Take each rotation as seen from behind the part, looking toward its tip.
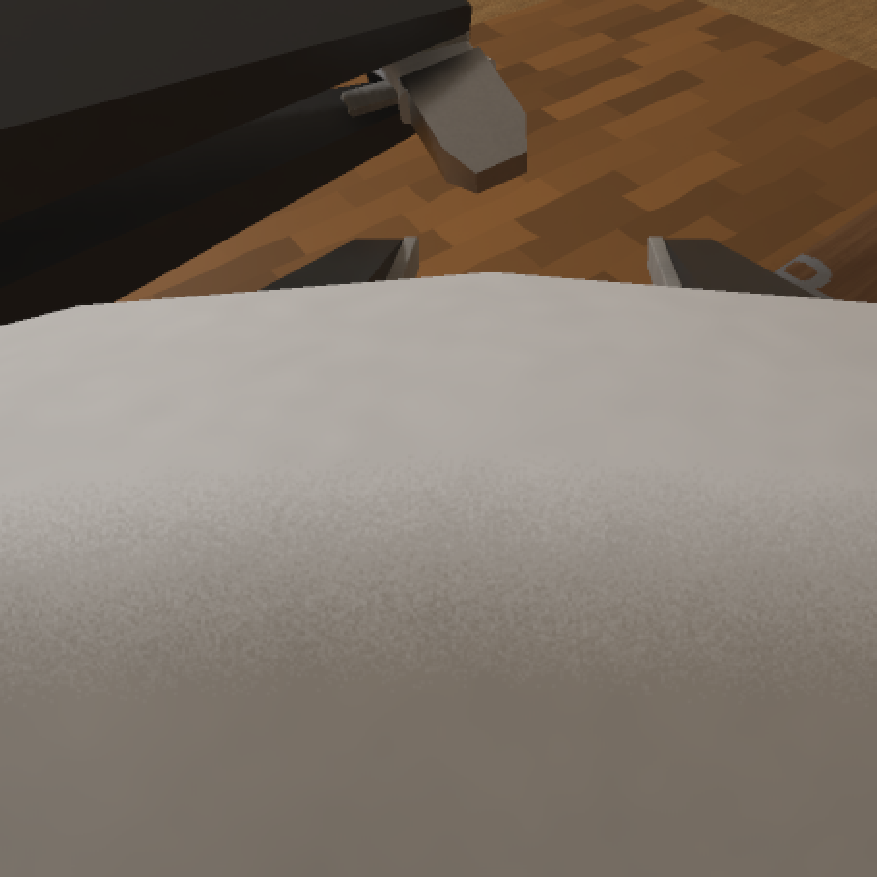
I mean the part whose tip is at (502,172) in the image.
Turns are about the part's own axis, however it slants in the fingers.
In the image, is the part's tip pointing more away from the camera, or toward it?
Toward
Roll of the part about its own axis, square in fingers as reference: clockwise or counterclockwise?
Clockwise
